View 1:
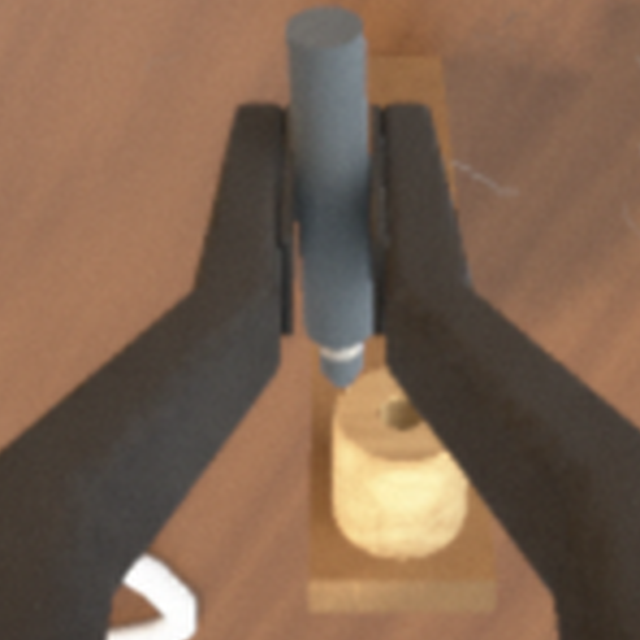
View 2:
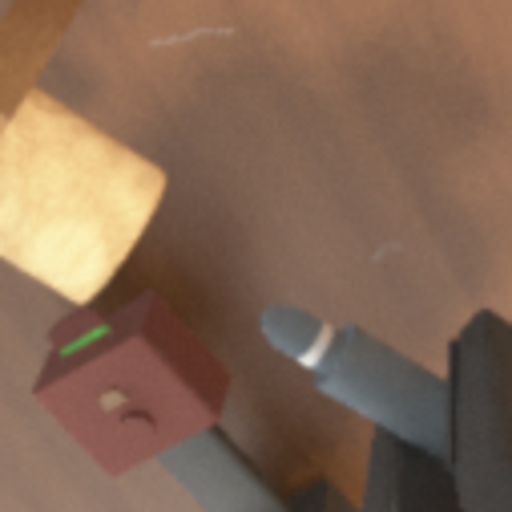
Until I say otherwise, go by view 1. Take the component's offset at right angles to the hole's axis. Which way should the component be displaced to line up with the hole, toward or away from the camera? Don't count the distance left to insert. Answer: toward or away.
away

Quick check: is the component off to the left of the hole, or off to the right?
It's off to the left.

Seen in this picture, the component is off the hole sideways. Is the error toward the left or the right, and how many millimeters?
Toward the left, 6 mm

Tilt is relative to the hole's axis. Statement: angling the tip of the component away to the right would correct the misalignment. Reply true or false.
false

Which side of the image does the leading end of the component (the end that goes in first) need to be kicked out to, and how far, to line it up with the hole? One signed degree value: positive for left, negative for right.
2°

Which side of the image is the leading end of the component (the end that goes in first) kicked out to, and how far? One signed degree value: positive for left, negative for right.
-2°
